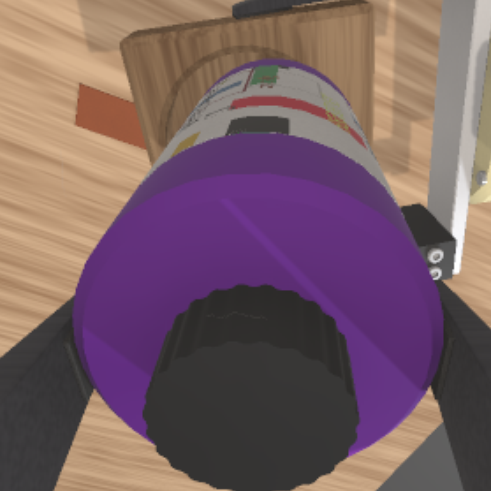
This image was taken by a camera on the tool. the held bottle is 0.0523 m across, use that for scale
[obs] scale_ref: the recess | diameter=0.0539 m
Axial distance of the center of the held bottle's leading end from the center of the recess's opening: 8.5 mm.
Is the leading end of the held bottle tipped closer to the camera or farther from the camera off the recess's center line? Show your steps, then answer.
Leading end at (273, 155)
50 mm back along its center line: (268, 220)
If it were straight, that would be at (279, 228)
The difference has a component of 8.1 px closer to the camera
At about 4.13 px/mm, that's 8.1 / 4.13 = 2.0 mm
Its tail end leans asin(2.0 / 50) = 2° that way, so its leading end points farther from the camera
Final answer: farther
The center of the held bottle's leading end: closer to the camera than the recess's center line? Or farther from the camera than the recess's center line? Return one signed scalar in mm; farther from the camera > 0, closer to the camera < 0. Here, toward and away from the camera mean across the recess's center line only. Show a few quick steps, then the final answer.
Leading end at (273, 155), recess at (249, 149)
Gap along the axis ≈ 8.5 mm
Pushed straight in, it lands at (273, 146)
Its miss has a component of 2.5 px closer to the camera
Scale that way ≈ 3.21 px/mm
Offset = 2.5 / 3.21 = 0.8 mm
Final answer: -0.8
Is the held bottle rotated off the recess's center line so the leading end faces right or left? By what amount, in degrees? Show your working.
Leading end at (273, 155)
50 mm back along its center line: (268, 220)
If it were straight, that would be at (279, 228)
The difference has a component of 11.3 px left
At about 4.44 px/mm, that's 11.3 / 4.44 = 2.5 mm
Its tail end leans asin(2.5 / 50) = 3° that way, so its leading end points right
Final answer: 3° right
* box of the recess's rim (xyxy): [164, 53, 332, 227]
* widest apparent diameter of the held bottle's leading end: 163 px
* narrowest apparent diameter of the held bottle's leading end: 157 px
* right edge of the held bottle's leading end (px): (352, 155)
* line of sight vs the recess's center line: 17°
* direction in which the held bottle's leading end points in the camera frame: [0.04, -0.60, 0.80]
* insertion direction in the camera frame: [-0.01, -0.63, 0.78]
